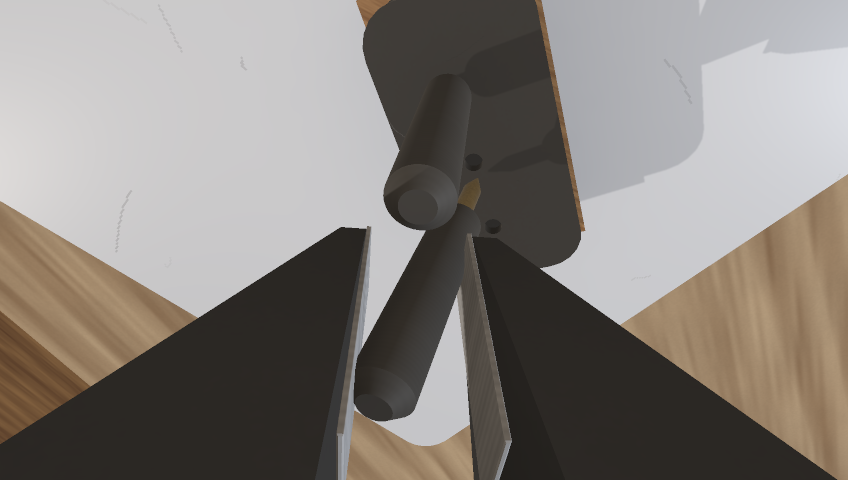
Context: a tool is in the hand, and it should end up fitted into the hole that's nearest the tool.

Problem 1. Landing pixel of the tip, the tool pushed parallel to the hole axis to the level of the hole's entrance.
[477, 174]

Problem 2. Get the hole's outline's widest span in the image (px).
19

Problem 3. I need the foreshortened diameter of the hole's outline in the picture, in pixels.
17

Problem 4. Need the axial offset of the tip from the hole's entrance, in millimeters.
2

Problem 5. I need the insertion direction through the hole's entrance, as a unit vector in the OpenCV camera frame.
[0.12, -0.55, 0.83]

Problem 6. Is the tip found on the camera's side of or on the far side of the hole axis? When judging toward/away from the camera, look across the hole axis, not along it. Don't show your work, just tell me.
far side

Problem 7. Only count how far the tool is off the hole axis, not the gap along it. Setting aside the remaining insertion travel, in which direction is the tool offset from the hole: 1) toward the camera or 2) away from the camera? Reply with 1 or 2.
2

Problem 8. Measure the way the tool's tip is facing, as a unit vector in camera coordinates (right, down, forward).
[0.29, -0.54, 0.79]

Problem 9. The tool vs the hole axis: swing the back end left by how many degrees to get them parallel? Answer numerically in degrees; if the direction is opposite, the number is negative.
-9

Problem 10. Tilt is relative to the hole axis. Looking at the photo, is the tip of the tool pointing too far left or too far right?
It's pointing too far right.

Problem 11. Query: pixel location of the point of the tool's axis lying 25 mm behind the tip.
[446, 246]

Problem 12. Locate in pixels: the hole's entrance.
[473, 162]

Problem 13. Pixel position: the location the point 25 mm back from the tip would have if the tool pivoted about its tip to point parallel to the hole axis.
[472, 248]

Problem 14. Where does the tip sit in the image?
[477, 179]

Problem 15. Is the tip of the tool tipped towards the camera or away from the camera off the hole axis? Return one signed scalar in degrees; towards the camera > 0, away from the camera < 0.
+1

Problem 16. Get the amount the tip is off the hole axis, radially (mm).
3
